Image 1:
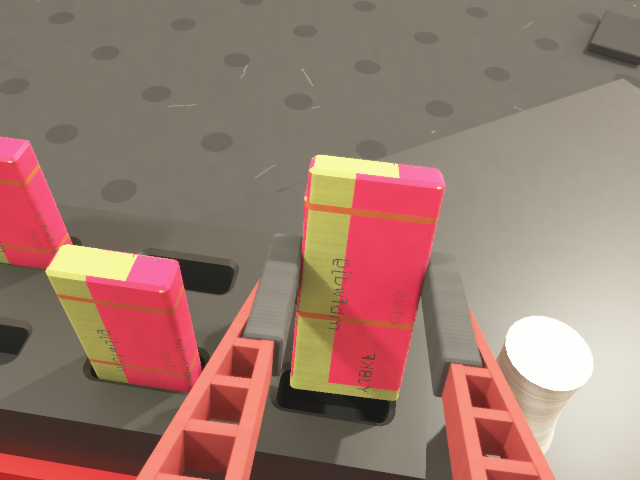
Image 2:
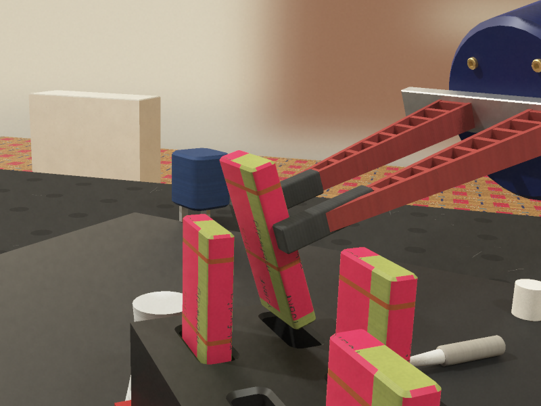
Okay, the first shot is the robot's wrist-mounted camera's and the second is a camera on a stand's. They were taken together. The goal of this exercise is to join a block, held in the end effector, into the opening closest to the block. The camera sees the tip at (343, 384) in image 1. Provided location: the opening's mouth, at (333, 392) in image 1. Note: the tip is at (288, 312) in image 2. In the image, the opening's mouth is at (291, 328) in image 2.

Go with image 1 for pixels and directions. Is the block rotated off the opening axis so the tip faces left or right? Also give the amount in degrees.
0°

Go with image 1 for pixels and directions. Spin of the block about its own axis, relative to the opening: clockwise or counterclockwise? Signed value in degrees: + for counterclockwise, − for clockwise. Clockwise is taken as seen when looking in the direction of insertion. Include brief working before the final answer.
Across its tip, its midline runs from (294, 378) to (393, 390)
Matched to the opening, that would run from (294, 376) to (393, 392)
So it's rolled about 3° counterclockwise
So: 3

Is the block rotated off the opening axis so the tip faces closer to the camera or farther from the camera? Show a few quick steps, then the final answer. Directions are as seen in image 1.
Tip at (343, 384)
50 mm back along its center line: (370, 210)
If it were straight, that would be at (363, 256)
The difference has a component of 55.3 px farther from the camera
At about 3.63 px/mm, that's 55.3 / 3.63 = 15.2 mm
Its back end leans asin(15.2 / 50) = 18° that way, so its tip points closer to the camera
So: closer

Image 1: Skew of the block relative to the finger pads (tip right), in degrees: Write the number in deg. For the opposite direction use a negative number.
0
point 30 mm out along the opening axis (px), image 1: (341, 328)
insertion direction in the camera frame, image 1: [-0.04, 0.67, 0.74]
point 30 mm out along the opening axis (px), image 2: (294, 247)
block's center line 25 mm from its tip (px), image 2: (271, 251)
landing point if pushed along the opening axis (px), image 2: (287, 325)
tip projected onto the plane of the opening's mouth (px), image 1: (342, 393)

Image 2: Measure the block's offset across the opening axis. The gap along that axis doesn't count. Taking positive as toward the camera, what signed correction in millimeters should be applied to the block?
+1.9 mm

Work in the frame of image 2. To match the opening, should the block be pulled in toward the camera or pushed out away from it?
Pulled in
